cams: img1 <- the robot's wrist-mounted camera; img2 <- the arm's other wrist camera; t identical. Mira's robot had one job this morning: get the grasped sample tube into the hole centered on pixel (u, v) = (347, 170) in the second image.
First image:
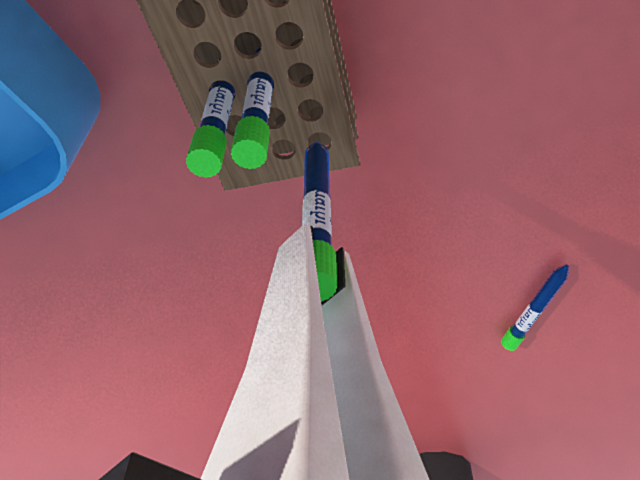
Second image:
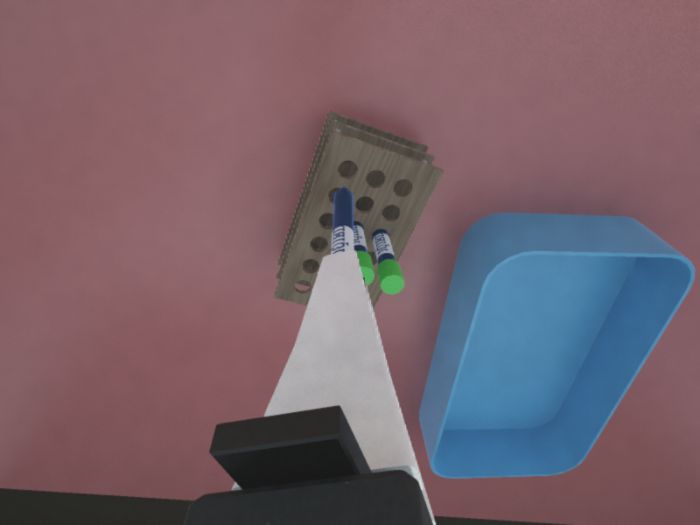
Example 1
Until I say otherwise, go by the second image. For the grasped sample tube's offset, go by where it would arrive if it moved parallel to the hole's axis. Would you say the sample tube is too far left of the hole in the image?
Yes
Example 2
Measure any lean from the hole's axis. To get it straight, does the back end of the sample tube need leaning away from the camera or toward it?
Toward the camera
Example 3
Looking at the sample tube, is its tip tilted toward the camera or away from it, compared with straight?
toward
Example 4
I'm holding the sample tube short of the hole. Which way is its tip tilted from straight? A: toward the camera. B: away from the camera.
A
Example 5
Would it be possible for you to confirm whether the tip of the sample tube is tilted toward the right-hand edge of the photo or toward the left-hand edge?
It is tilted toward the right-hand edge.
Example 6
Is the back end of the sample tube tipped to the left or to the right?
left
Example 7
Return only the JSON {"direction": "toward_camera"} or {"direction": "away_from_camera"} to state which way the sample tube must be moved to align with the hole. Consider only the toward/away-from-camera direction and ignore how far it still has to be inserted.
{"direction": "toward_camera"}
